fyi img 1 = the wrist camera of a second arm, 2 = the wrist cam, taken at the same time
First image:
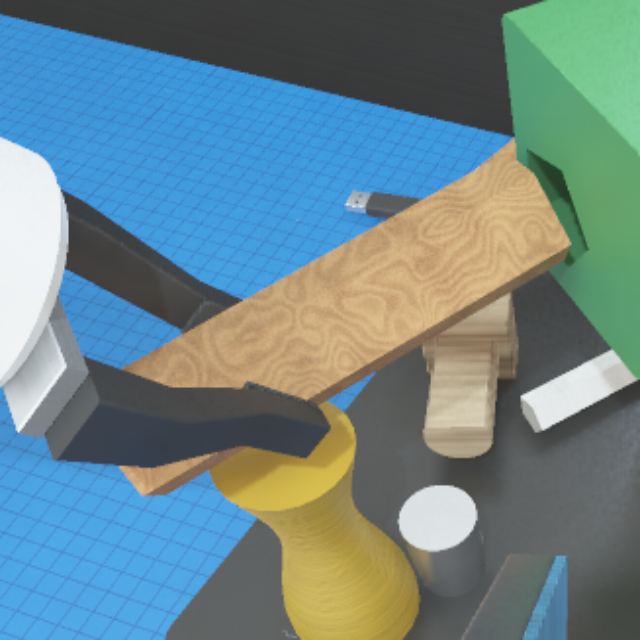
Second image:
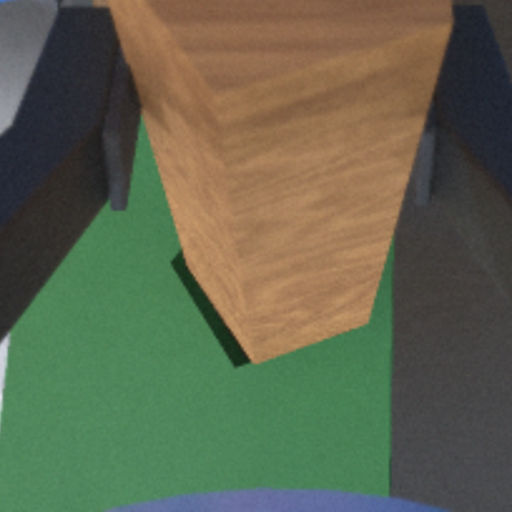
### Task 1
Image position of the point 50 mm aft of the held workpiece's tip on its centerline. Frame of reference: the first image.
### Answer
[404, 286]
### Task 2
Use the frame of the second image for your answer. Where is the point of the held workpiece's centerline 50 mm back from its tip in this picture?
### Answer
[286, 193]
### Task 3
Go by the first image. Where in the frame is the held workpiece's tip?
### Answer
[540, 208]
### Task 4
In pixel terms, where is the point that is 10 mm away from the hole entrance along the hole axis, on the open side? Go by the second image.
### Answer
[270, 262]
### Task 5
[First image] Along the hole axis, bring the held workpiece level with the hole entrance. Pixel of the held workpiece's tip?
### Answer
[550, 204]
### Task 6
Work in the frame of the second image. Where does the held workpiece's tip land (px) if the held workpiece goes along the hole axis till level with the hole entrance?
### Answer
[286, 265]
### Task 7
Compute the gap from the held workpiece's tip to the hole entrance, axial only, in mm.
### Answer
4 mm
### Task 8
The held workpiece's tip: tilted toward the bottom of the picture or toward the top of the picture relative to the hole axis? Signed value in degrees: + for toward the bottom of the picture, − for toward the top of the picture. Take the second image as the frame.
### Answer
10.7
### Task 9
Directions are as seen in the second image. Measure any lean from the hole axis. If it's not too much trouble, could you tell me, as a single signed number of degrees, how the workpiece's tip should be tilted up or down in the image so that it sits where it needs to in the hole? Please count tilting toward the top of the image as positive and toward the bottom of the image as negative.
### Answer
+10.7°
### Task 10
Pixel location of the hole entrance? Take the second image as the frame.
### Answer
[271, 265]
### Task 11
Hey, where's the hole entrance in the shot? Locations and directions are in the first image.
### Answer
[555, 210]
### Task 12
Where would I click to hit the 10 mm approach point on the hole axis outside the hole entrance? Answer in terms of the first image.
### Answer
[527, 220]
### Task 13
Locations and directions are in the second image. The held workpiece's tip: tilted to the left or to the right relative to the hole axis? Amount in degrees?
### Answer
right, 0.1°
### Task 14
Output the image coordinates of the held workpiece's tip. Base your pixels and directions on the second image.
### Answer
[286, 264]
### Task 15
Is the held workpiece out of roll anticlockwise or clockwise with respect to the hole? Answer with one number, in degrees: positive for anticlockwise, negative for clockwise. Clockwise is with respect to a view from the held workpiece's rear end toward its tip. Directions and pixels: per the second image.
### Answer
2.2
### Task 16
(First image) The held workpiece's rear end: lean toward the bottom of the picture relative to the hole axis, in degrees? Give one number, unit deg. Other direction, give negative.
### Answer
7.9
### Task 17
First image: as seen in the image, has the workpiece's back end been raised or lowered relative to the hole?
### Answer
it's been lowered.
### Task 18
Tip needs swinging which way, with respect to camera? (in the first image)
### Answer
Away from the camera.
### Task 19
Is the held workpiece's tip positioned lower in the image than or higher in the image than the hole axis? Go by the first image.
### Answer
higher
